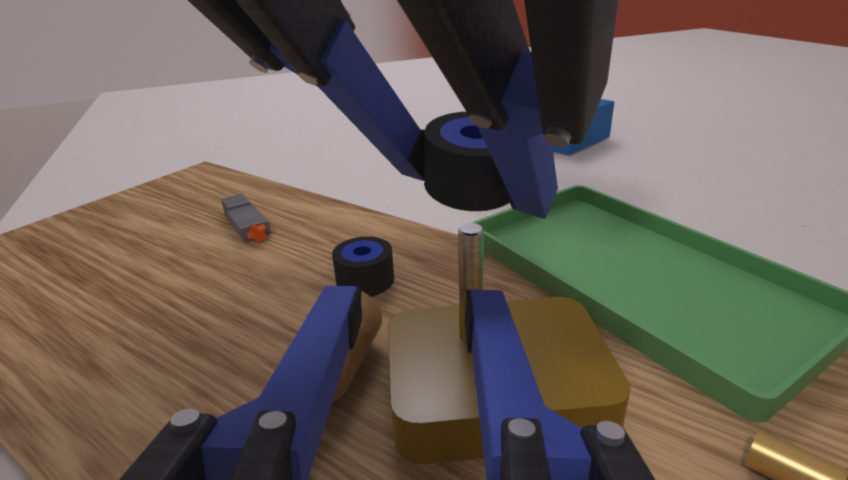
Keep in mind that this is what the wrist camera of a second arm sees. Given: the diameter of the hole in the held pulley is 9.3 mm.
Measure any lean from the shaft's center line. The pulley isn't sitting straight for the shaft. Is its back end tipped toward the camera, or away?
Toward
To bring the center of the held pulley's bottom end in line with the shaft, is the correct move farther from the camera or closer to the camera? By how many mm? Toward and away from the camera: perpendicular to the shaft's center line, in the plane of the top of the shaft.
Farther, 3.2 mm
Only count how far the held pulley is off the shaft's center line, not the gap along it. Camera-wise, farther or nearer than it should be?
Nearer
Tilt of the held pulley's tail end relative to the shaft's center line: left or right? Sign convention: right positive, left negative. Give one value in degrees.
3
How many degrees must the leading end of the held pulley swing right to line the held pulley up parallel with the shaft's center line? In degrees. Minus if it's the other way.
3
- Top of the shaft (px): [470, 228]
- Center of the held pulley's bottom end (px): [471, 186]
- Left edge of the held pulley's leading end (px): [424, 184]
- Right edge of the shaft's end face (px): [481, 228]
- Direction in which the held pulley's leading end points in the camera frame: [-0.01, 0.80, 0.60]
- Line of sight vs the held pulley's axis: 59 degrees
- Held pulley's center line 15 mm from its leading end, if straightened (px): [471, 140]
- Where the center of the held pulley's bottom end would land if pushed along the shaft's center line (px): [471, 232]
